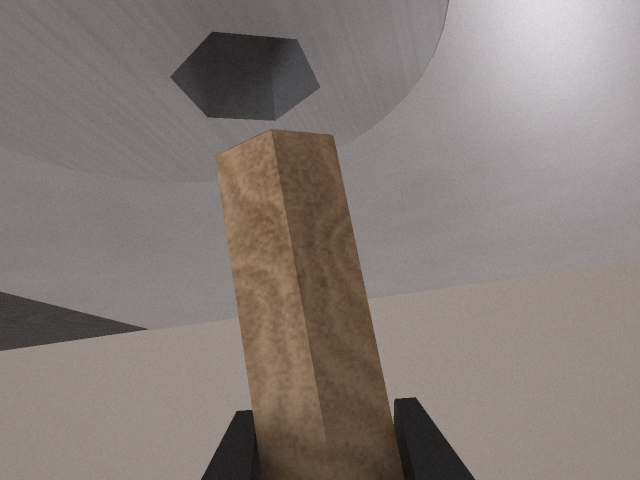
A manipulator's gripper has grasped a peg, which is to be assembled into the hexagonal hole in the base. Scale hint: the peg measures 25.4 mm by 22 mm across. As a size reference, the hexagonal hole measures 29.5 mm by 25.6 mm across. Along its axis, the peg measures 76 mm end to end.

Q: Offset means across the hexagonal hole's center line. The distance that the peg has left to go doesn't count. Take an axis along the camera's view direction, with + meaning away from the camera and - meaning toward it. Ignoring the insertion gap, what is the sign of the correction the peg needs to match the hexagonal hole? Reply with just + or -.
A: -
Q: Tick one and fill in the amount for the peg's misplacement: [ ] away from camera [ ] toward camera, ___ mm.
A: Away from camera, 3.7 mm
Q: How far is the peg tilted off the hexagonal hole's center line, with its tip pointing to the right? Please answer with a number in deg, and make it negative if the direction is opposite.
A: -5
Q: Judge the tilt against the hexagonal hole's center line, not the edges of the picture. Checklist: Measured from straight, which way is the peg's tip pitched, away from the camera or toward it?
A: The tip is pitched 5° toward the camera.
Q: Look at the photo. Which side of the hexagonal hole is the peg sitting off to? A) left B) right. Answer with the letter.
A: B
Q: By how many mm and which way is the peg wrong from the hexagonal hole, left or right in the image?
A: 4.6 mm right
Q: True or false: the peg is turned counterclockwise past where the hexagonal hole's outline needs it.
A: False
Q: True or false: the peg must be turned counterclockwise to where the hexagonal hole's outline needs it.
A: True
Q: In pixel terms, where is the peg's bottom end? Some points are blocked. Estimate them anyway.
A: [276, 157]
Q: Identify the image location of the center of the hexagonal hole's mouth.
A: [248, 82]
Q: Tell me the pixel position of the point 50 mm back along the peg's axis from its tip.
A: [323, 421]
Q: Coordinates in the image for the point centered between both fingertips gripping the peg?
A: [327, 424]
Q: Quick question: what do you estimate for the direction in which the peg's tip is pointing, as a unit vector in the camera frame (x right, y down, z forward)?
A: [-0.18, -0.96, 0.22]
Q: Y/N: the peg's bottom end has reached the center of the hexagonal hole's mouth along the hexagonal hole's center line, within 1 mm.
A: no
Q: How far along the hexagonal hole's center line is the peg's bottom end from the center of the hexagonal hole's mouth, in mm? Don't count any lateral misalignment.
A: 14.8 mm
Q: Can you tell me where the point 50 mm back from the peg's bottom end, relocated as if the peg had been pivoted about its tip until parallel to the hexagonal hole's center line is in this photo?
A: [298, 427]
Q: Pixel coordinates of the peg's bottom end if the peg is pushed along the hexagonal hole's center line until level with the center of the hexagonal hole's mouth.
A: [271, 93]
